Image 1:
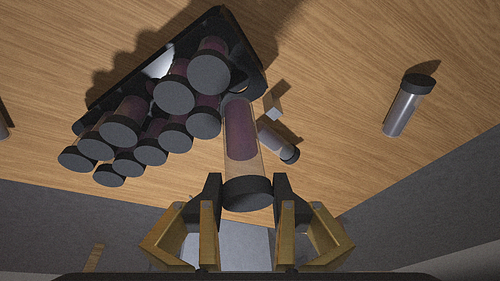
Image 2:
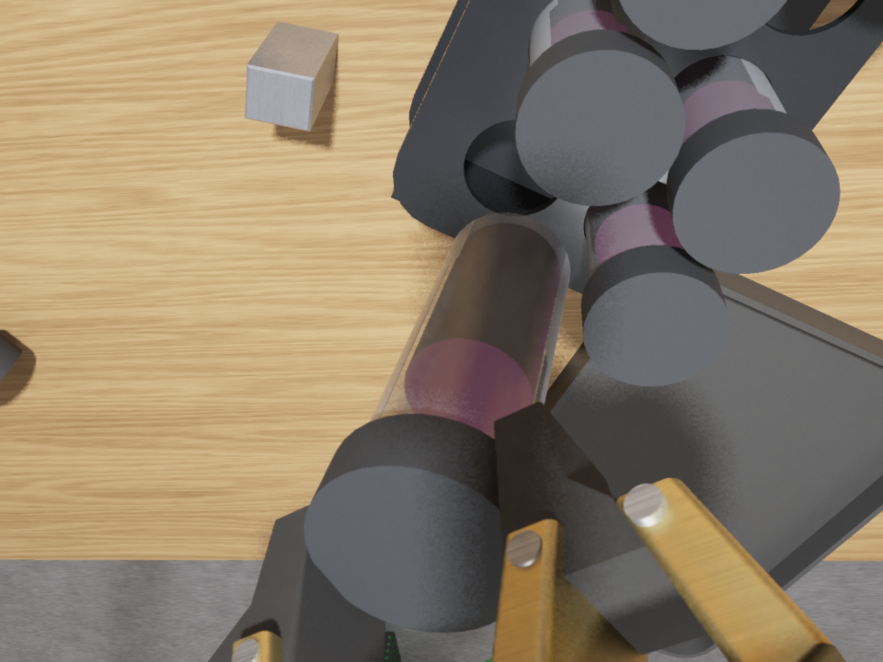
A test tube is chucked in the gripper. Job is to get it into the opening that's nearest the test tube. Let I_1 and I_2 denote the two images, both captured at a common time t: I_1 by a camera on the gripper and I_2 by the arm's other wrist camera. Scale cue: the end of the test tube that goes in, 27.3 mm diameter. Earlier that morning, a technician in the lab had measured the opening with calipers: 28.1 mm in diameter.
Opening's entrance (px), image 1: (236, 81)
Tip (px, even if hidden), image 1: (237, 107)
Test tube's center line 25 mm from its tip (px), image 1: (239, 129)
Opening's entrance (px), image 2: (516, 169)
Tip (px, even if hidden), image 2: (509, 266)
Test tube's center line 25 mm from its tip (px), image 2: (489, 325)
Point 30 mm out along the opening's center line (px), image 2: (514, 228)
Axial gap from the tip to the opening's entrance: 46 mm
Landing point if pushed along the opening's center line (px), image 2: (512, 171)
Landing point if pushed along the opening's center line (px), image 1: (237, 82)
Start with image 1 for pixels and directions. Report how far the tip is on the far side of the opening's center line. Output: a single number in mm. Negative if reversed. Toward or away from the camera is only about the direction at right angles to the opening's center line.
0
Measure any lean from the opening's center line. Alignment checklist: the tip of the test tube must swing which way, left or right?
right
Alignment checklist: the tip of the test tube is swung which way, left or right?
left
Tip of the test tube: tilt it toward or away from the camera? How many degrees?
Away, 8.0°
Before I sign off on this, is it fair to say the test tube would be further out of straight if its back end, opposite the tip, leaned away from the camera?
Yes
